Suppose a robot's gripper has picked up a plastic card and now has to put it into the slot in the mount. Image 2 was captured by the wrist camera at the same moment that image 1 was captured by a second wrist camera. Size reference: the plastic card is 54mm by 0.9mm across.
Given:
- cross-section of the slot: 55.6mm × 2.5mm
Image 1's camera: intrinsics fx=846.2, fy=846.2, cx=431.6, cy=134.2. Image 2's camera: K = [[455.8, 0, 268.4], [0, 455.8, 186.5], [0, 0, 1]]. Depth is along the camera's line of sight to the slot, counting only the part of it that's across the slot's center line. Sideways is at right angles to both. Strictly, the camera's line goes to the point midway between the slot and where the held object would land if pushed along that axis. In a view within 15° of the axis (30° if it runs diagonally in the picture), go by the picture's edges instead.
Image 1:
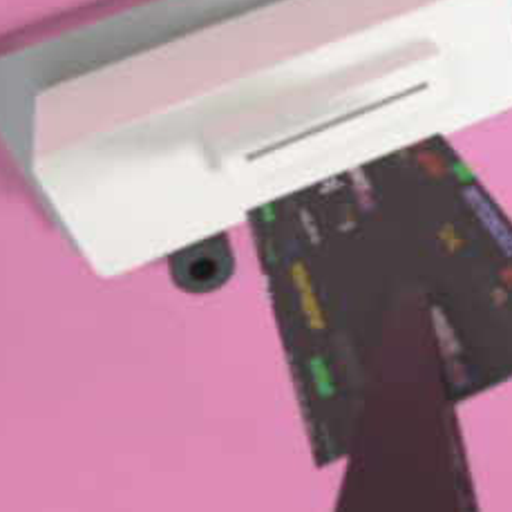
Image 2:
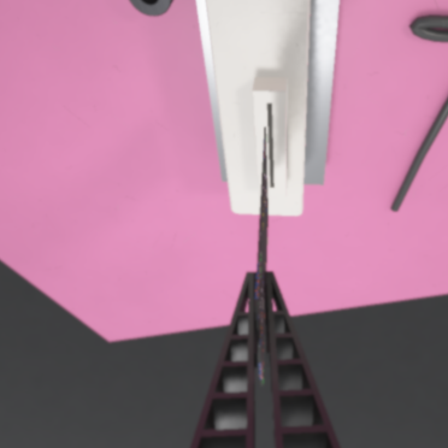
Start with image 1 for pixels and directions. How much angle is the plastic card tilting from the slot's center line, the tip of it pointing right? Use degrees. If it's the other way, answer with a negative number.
1
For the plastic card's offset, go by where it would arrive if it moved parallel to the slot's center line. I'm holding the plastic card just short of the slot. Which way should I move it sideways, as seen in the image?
Right.
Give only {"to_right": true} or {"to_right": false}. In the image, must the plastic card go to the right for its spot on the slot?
{"to_right": true}
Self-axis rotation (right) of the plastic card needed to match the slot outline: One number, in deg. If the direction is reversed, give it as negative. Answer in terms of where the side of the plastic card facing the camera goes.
0
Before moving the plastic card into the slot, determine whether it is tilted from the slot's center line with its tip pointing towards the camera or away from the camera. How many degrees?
Away, 3°
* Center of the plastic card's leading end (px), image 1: (344, 171)
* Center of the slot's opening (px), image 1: (338, 120)
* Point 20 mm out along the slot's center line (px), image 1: (359, 154)
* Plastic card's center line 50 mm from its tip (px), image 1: (402, 281)
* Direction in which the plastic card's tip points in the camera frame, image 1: [-0.33, -0.42, 0.85]
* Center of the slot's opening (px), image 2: (270, 149)
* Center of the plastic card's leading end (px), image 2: (266, 173)
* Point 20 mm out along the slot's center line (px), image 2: (267, 176)
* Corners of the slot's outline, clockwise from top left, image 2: (266, 103), (272, 103), (274, 187), (269, 187)
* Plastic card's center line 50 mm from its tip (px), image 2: (262, 261)
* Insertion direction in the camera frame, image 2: [0.08, -0.70, 0.70]
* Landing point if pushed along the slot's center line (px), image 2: (270, 140)
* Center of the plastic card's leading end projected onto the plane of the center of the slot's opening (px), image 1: (320, 128)
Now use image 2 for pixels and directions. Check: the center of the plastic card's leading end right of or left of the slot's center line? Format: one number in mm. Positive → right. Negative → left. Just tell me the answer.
-0.6
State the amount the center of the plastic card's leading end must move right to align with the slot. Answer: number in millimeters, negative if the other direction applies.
0.6
